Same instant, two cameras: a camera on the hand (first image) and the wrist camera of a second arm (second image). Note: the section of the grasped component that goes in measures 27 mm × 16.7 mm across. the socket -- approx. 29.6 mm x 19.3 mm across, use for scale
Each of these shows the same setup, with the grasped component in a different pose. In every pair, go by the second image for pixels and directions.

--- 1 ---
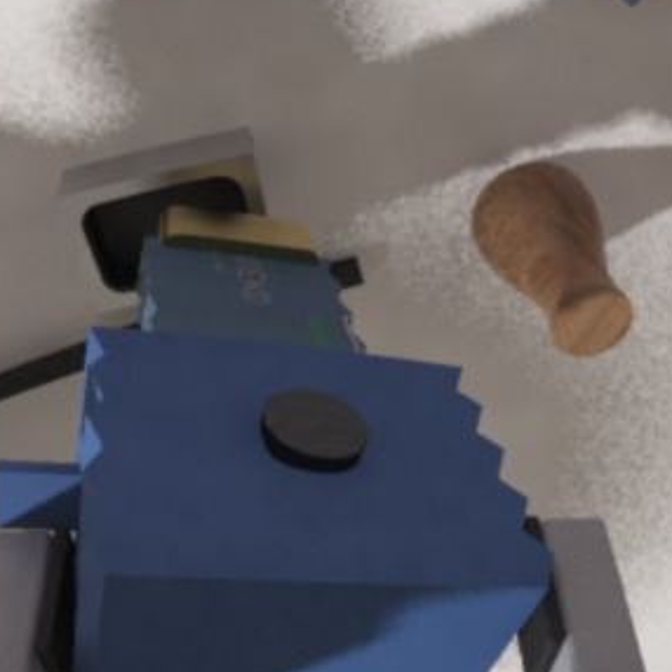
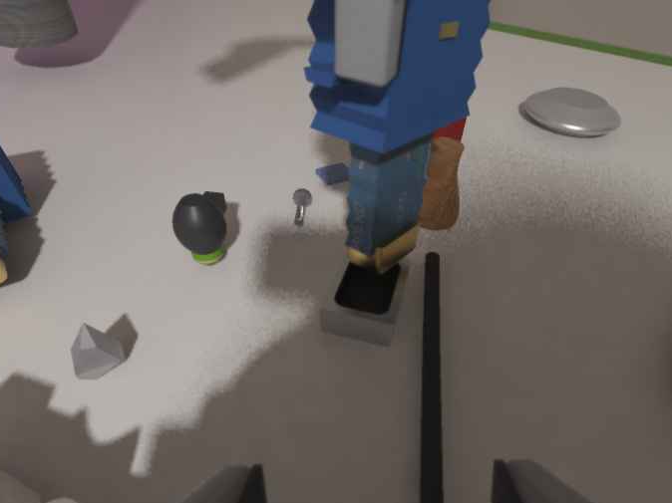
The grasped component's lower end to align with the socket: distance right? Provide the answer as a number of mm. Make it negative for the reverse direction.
-4
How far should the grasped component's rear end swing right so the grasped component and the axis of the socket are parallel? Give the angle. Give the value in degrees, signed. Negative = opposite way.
1
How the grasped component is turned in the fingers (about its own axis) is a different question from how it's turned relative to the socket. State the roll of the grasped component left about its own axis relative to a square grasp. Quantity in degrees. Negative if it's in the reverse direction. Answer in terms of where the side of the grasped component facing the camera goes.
15
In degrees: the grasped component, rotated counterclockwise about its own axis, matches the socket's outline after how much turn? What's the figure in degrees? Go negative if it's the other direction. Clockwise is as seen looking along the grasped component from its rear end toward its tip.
24
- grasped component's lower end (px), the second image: (381, 253)
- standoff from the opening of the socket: 6 mm

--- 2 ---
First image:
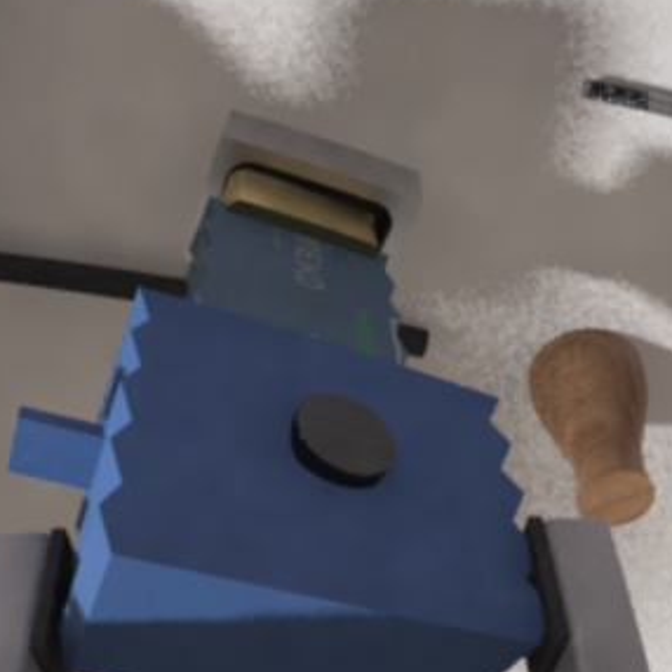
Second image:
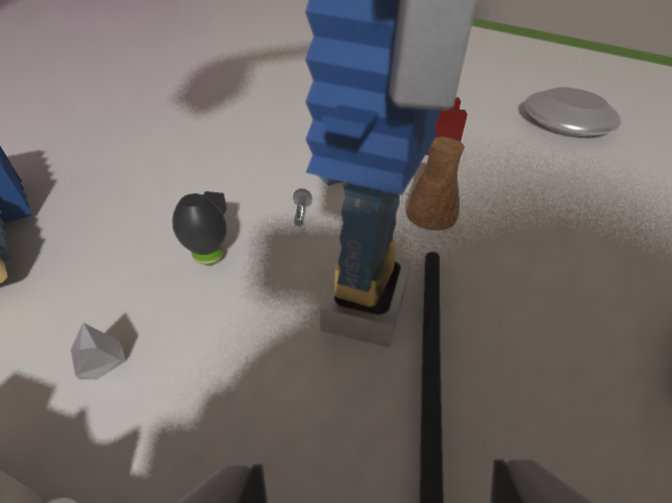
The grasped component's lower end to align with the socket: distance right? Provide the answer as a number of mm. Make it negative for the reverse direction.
2
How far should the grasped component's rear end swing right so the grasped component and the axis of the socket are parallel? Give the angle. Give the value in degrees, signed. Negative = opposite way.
-1
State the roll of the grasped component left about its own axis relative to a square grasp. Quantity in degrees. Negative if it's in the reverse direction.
23
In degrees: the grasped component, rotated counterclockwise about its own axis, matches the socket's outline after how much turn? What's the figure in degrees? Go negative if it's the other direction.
4
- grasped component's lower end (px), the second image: (364, 282)
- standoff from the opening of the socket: 2 mm
